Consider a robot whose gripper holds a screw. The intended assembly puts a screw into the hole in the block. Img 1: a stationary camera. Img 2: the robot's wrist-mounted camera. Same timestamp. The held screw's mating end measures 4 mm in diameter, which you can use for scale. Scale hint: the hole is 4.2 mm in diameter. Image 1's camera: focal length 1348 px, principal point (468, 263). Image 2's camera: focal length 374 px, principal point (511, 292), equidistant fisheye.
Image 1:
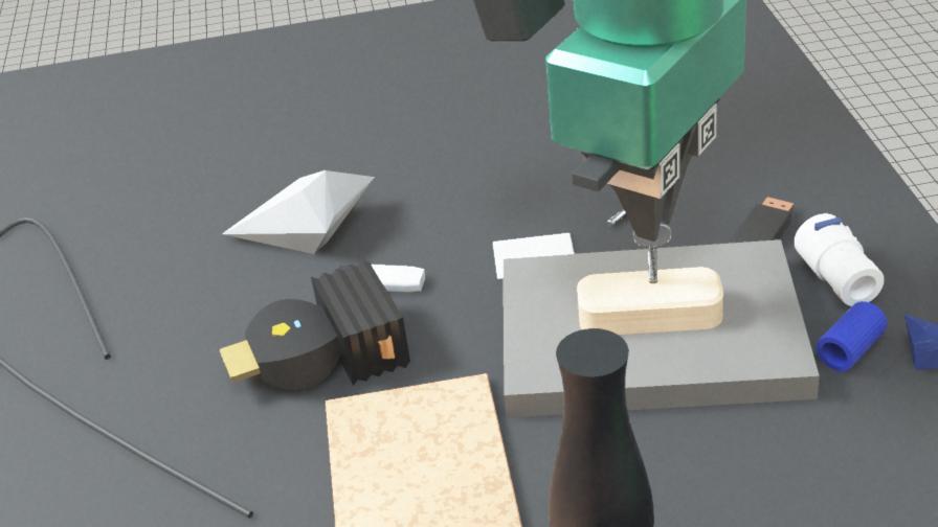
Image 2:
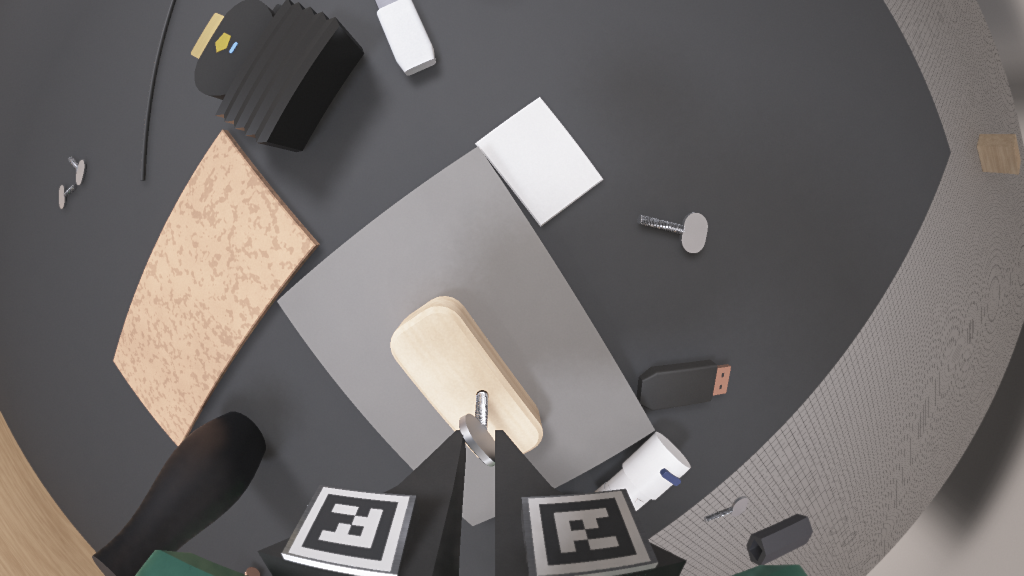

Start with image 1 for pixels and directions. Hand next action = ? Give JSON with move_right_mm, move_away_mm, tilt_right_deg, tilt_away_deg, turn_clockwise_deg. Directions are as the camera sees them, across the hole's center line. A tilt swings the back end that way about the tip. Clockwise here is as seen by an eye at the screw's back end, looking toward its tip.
{"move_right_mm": 0.1, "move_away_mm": -0.1, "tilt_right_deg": 0, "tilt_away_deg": 0, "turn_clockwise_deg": 0}
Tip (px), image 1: (653, 279)
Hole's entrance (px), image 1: (653, 281)
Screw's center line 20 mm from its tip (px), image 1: (652, 243)
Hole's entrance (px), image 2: (482, 395)
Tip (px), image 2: (482, 396)
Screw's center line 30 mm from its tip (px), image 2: (479, 450)
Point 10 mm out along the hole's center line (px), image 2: (481, 410)
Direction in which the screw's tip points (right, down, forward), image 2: [-0.05, -0.22, 0.97]
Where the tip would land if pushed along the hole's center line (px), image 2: (482, 395)
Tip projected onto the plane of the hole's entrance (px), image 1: (653, 281)

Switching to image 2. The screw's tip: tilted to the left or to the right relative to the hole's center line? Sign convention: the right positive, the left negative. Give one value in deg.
0

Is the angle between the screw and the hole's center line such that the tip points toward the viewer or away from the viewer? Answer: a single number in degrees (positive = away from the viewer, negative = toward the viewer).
0
